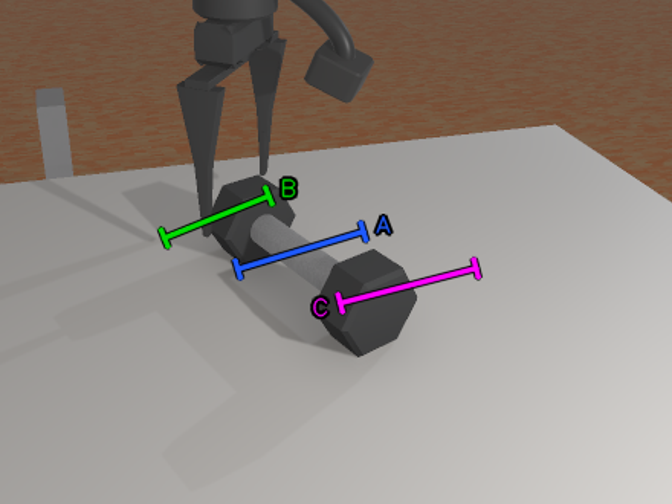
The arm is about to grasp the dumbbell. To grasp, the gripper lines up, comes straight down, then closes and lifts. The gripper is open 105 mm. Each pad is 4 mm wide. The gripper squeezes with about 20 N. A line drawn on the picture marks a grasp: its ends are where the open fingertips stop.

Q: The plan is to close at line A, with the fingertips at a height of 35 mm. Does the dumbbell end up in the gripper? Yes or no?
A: No
